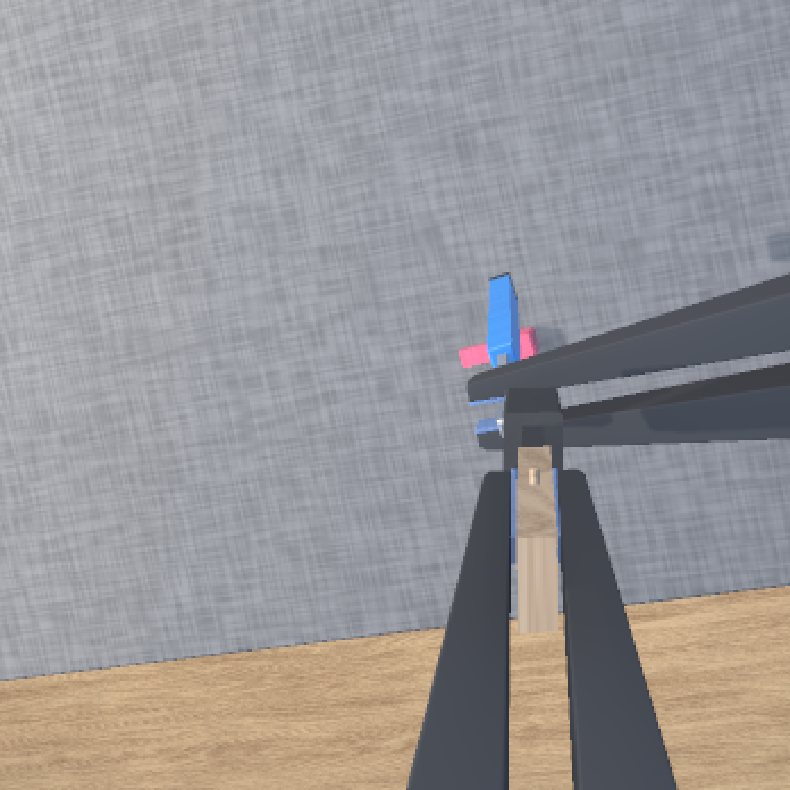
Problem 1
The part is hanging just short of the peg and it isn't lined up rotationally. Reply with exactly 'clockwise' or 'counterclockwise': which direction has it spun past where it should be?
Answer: clockwise
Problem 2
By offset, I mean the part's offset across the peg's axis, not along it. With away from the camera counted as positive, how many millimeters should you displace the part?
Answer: 3.2 mm
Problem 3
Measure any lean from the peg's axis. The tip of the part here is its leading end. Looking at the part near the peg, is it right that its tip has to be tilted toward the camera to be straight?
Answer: Yes
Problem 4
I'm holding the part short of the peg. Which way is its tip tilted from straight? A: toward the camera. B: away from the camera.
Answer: B
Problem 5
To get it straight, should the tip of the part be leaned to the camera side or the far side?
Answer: Lean it 10° to the camera side.
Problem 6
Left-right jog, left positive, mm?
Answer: 6.0 mm
